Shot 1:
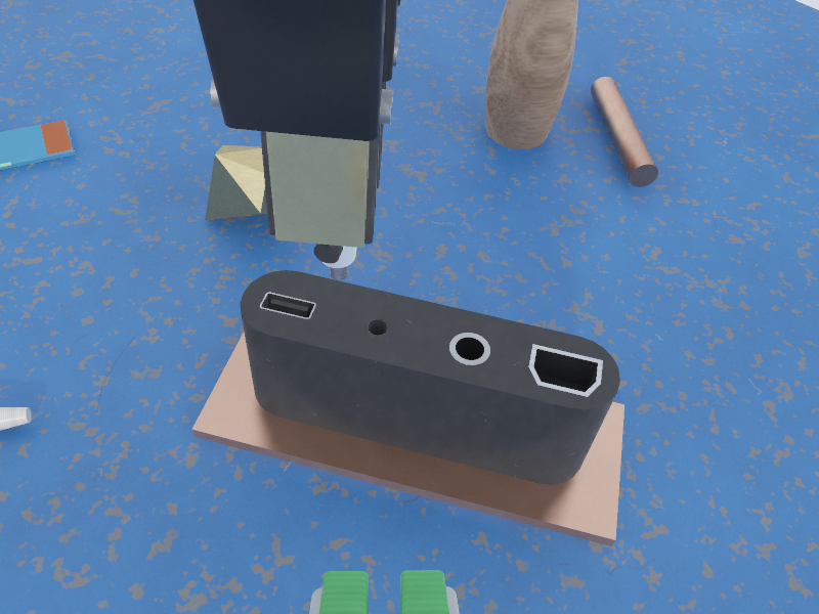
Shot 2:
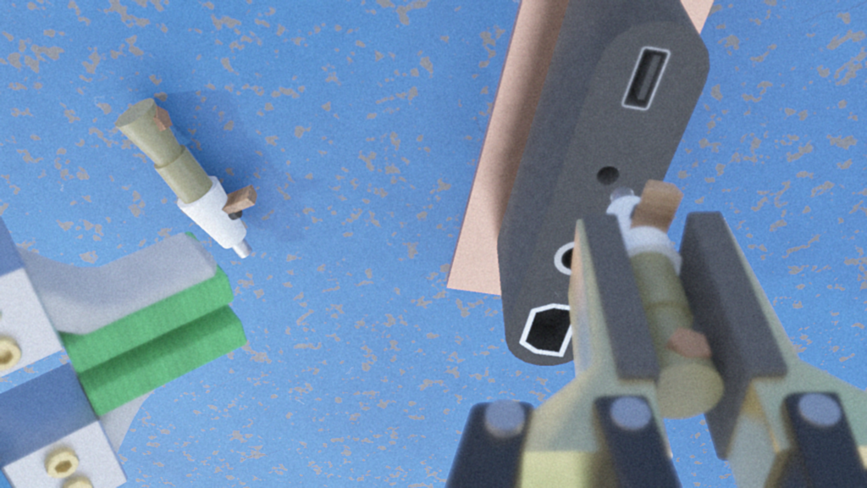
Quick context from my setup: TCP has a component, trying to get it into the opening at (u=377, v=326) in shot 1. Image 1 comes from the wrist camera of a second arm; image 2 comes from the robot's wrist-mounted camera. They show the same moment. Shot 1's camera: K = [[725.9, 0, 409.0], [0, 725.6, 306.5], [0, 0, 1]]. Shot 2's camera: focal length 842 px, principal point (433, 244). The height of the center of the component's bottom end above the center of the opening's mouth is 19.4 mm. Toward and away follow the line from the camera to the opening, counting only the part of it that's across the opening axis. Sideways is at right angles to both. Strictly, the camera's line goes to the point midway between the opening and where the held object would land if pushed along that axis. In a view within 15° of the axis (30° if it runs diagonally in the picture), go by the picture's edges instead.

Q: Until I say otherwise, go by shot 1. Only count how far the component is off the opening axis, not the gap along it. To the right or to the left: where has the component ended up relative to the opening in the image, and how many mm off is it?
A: To the left, 9 mm

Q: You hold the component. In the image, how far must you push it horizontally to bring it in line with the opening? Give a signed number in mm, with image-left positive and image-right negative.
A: -9 mm

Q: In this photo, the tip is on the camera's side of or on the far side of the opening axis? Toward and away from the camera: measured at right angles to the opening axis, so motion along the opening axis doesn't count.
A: camera's side
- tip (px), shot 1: (339, 273)
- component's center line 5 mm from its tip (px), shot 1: (338, 258)
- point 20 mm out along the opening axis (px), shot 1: (380, 269)
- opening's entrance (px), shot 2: (608, 176)
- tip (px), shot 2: (622, 195)
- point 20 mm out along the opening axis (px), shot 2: (624, 235)
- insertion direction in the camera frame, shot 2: [0.00, -0.63, 0.77]
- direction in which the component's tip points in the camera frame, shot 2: [0.01, -0.60, 0.80]
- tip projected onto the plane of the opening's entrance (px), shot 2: (605, 139)
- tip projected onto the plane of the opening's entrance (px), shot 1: (340, 328)
